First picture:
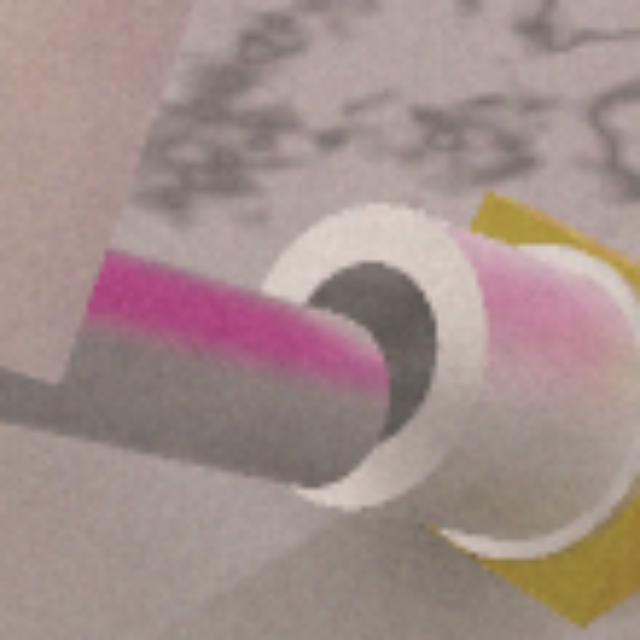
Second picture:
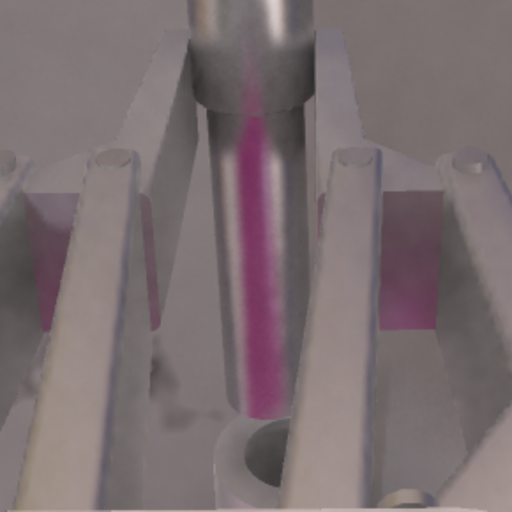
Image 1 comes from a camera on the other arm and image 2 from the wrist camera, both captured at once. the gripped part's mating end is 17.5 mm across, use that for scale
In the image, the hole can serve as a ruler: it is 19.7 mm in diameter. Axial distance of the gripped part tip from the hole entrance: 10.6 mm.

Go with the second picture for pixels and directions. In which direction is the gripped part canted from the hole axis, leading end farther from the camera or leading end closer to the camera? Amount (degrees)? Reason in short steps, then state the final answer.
Leading end at (269, 389)
50 mm back along its center line: (258, 164)
If it were straight, that would be at (263, 163)
The difference has a component of 0.4 px closer to the camera
At about 2.46 px/mm, that's 0.4 / 2.46 = 0.2 mm
Its rear end leans asin(0.2 / 50) = 0° that way
Answer: 0°

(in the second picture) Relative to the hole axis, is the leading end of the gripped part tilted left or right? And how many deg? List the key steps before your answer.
Leading end at (269, 389)
50 mm back along its center line: (258, 164)
If it were straight, that would be at (263, 163)
The difference has a component of 5.5 px left
At about 5.49 px/mm, that's 5.5 / 5.49 = 1.0 mm
Its rear end leans asin(1.0 / 50) = 1° that way, so its leading end points right
Answer: 1° right

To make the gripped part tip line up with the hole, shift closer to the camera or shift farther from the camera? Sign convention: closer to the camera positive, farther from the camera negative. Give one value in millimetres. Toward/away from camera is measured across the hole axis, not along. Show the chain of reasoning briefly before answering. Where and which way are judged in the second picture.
The second picture: leading end at (269, 389), hole at (293, 452)
The first picture: leading end at (317, 401), hole at (360, 355)
Let g be the gap along the axis, d the offset away from the second picture's camera, and s the offset to the right in the second picture
s ≈ -4.5 mm
In the second picture it looks 11.7 mm out along the axis: 0.75 g + 0.66 d + 0.01 s = 11.7
In the first picture it looks 5.5 mm across the axis (down is positive): 1.0 d + 0.06 s = 5.5
Solving: g = 10.6 mm, d = 5.8 mm
Answer: +5.8

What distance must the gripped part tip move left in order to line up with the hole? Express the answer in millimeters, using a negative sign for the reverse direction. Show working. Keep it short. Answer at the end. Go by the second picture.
Leading end at (269, 389), hole at (293, 452)
Gap along the axis ≈ 10.6 mm
Pushed straight in, it lands at (271, 432)
Its miss has a component of 22.3 px left
Scale that way ≈ 4.98 px/mm
Offset = 22.3 / 4.98 = 4.5 mm
Answer: -4.5
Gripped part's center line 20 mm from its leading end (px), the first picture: (189, 367)
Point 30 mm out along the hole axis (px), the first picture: (168, 301)
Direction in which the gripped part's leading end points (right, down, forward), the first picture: [0.53, 0.10, 0.84]
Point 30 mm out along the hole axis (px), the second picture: (291, 323)
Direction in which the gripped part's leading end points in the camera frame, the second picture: [0.03, 0.93, 0.35]
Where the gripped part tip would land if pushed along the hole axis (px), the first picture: (381, 417)

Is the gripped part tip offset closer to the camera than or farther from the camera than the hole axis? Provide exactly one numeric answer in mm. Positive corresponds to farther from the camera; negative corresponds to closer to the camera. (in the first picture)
-4.7

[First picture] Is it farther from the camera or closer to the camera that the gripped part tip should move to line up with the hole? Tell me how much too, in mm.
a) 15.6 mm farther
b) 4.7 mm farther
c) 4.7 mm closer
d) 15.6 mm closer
b
